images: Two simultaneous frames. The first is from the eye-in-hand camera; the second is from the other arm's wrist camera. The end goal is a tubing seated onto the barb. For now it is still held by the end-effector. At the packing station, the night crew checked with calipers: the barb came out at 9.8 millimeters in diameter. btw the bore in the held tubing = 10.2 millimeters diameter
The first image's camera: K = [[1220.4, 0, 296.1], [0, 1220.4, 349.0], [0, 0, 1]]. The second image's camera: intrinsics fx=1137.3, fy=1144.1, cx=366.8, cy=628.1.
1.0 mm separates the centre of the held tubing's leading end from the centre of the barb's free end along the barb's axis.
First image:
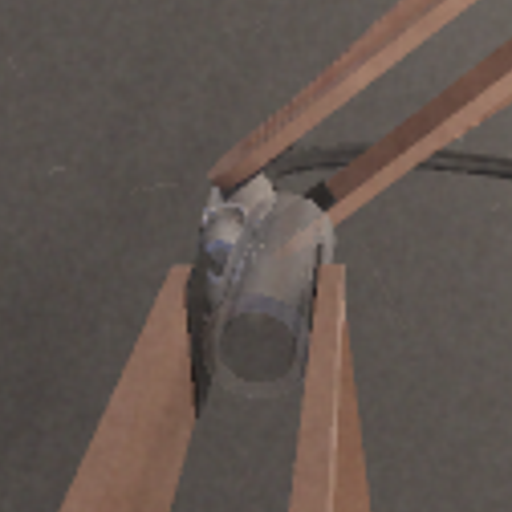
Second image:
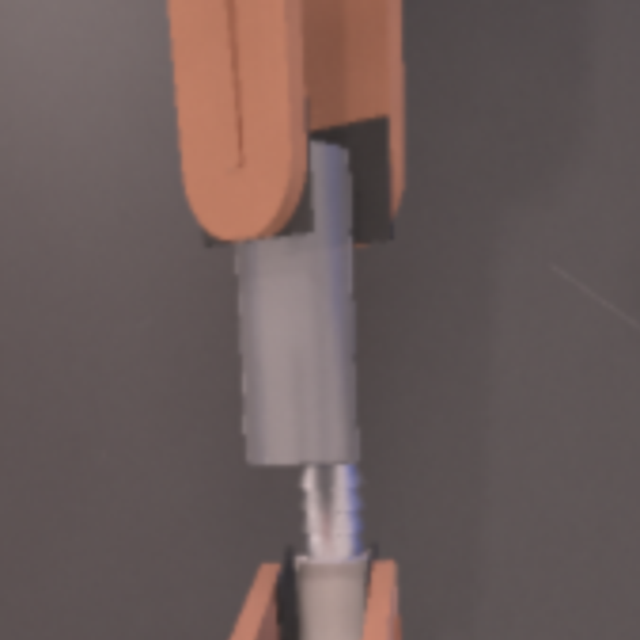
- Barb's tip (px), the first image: [221, 262]
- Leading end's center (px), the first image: [287, 237]
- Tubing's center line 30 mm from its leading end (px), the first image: [264, 318]
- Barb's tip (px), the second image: [330, 464]
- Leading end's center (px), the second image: [302, 463]
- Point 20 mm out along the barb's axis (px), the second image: [324, 319]
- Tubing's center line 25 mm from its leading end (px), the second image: [295, 268]
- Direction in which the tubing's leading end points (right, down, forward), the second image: [0.03, 0.98, 0.18]
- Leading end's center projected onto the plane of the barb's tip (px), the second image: [302, 471]
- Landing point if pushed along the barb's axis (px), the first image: [288, 235]

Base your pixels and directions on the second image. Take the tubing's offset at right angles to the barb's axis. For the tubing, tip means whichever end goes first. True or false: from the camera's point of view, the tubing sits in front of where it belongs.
True

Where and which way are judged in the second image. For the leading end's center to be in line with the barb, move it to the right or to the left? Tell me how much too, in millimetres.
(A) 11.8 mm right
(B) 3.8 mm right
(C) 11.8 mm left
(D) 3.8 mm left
B

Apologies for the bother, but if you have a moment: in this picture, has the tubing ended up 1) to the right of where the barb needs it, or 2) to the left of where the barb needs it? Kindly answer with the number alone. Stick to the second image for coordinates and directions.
2

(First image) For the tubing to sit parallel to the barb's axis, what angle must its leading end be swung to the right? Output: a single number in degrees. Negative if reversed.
-1
